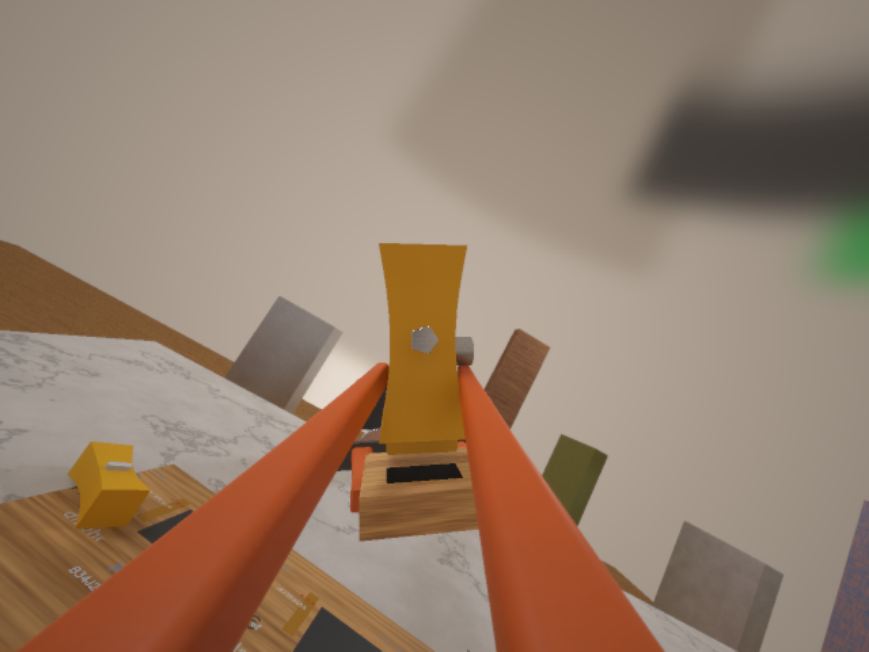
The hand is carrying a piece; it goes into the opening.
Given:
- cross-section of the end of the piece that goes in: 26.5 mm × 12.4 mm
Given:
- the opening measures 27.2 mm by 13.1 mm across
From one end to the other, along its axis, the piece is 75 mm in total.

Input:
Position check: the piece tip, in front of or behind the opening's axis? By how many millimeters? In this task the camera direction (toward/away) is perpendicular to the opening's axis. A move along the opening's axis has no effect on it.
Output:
behind, 5.4 mm
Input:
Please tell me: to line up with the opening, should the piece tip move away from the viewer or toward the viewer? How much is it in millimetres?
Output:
toward, 5.4 mm
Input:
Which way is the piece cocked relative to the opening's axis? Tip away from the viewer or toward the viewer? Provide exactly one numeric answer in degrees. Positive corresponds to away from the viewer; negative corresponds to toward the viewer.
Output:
0
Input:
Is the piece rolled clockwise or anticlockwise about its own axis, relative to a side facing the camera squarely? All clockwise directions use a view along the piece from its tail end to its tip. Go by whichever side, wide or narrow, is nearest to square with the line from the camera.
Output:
anticlockwise
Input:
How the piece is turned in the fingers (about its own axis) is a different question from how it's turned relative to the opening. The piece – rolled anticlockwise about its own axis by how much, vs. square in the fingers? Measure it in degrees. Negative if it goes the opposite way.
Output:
+9
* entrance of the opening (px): (423, 472)
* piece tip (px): (420, 447)
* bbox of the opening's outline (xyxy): [386, 463, 463, 483]
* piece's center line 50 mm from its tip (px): (420, 318)
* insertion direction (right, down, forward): [0.00, 1.00, -0.01]
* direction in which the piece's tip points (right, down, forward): [0.00, 1.00, -0.01]
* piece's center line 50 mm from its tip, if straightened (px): (420, 318)
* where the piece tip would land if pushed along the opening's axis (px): (421, 466)
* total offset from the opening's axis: 5.5 mm
